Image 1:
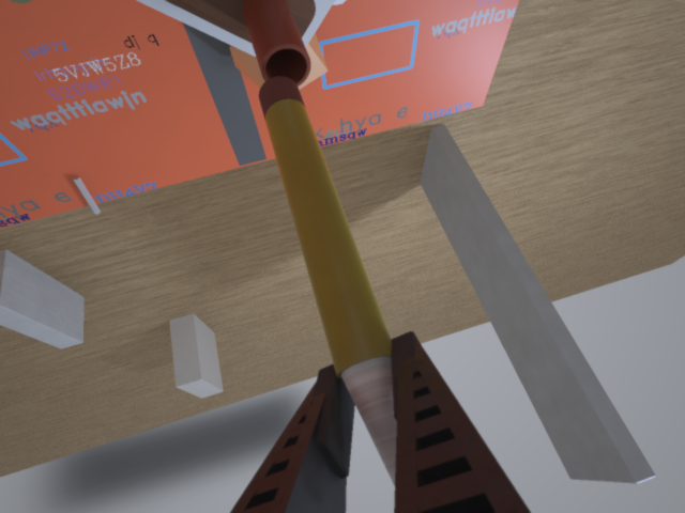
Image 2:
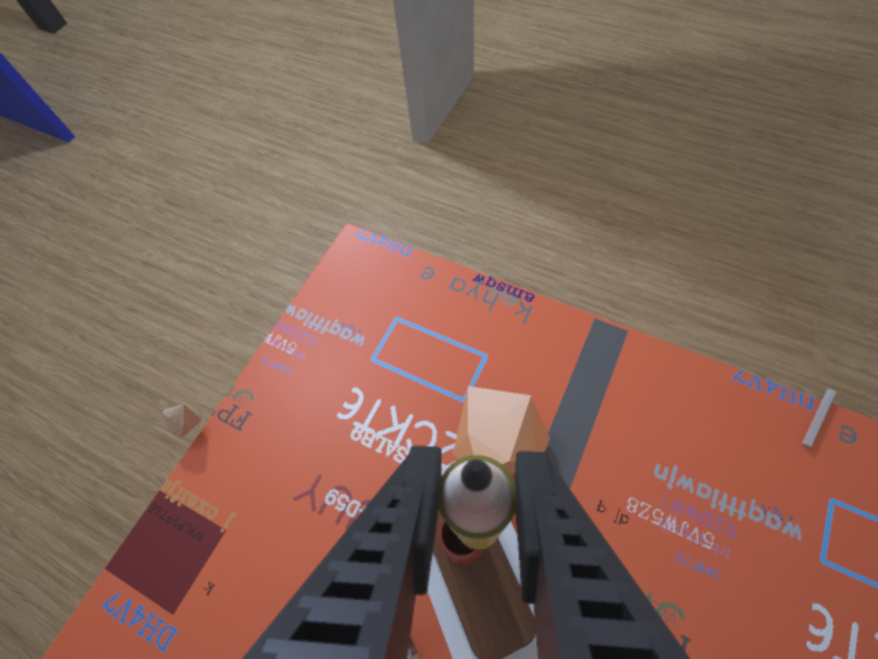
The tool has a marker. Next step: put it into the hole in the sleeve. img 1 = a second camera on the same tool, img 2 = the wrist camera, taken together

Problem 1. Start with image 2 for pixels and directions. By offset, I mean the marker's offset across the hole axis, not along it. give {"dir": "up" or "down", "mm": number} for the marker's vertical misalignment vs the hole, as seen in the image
{"dir": "up", "mm": 1.2}
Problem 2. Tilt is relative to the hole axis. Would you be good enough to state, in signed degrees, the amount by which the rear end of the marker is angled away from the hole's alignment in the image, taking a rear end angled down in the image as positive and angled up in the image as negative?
+2°
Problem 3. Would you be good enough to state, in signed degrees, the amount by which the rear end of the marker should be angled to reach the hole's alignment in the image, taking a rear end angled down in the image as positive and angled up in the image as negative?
-2°
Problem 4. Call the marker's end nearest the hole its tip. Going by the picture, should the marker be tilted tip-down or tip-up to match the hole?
tip-down
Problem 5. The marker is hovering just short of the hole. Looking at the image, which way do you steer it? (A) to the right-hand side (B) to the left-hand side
B
